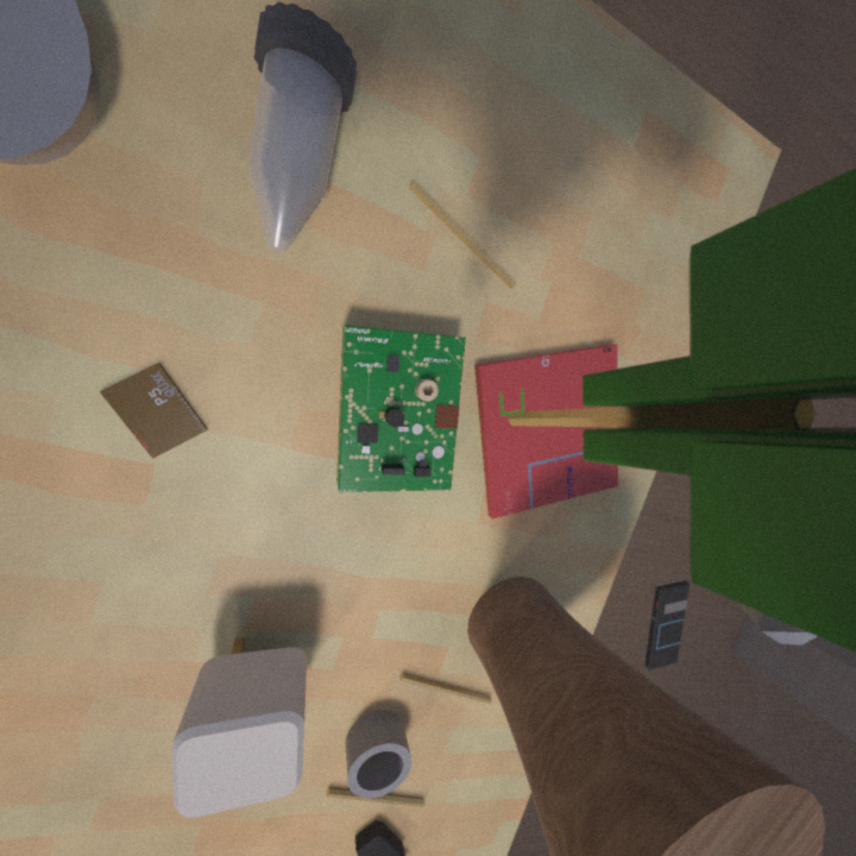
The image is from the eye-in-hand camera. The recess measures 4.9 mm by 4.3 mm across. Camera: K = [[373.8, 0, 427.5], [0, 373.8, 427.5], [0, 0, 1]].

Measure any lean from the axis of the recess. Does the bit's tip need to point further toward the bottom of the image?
No
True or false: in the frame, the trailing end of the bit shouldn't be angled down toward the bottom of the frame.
False
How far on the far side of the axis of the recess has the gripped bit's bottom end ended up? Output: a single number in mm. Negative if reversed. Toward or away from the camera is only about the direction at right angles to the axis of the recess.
+8
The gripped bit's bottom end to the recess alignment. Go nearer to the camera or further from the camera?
Nearer
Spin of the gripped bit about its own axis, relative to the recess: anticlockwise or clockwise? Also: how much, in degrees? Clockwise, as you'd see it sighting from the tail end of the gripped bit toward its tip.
Can't tell exactly from this view: somewhere between 19.0° clockwise and 11.0° anticlockwise. I'd look again from closer, or from another side.
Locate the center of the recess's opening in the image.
(428, 390)
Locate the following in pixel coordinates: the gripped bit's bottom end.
(514, 419)
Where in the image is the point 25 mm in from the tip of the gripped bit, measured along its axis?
(573, 417)
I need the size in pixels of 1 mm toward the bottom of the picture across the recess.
2.4
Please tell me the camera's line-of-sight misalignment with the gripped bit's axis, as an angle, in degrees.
29.5
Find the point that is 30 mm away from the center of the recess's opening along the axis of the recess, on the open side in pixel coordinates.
(452, 399)
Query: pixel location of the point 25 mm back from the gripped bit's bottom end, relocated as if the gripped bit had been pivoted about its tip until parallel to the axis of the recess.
(571, 438)
